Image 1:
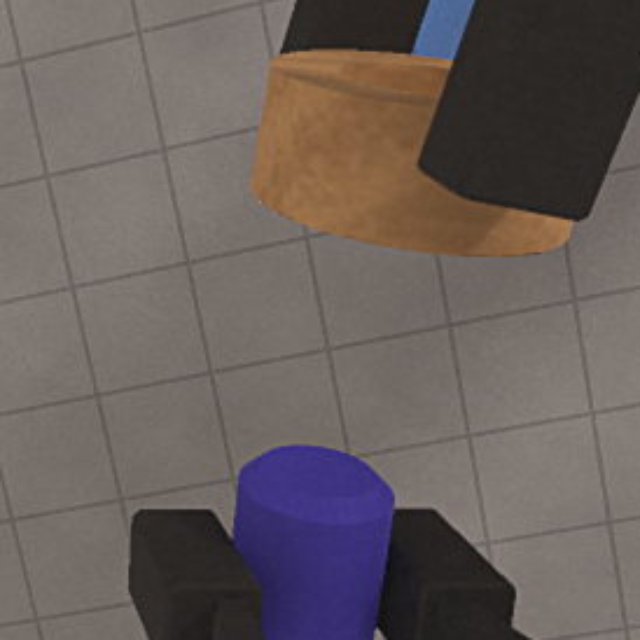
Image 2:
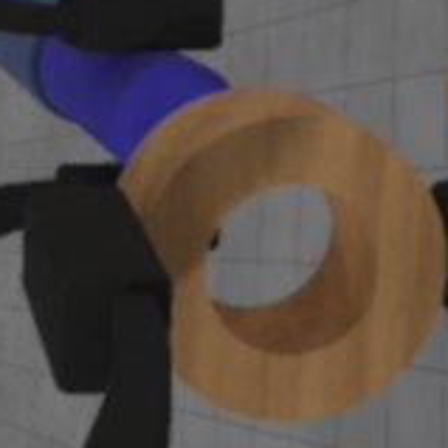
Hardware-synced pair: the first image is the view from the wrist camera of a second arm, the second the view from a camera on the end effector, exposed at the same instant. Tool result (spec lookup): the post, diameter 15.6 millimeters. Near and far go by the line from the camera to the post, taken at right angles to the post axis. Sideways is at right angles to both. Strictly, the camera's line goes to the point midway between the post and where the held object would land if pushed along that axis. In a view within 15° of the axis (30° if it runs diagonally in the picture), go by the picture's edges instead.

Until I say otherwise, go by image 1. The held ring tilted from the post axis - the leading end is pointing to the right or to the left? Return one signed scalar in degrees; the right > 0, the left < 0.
-3.5

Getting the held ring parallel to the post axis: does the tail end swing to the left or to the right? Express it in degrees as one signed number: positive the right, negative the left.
-3.5

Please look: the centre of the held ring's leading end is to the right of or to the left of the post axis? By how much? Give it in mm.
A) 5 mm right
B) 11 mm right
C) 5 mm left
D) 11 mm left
A

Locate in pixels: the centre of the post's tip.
(317, 470)

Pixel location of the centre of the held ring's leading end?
(403, 208)

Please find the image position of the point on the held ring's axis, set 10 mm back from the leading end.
(424, 105)

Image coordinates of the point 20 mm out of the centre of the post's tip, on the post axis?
(340, 289)

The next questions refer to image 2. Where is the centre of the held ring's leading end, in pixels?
(251, 227)

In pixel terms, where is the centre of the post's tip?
(182, 127)

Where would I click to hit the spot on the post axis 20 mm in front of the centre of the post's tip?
(236, 163)

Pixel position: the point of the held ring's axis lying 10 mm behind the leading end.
(283, 261)

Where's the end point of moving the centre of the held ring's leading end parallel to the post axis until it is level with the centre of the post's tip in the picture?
(170, 165)

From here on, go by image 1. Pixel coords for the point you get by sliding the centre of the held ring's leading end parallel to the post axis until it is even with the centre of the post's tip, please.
(365, 476)

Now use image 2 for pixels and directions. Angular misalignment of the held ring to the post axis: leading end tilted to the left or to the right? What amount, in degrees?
Right, 1.5°

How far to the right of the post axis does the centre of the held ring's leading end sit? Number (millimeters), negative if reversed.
-1

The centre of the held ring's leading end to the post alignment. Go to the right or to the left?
Right
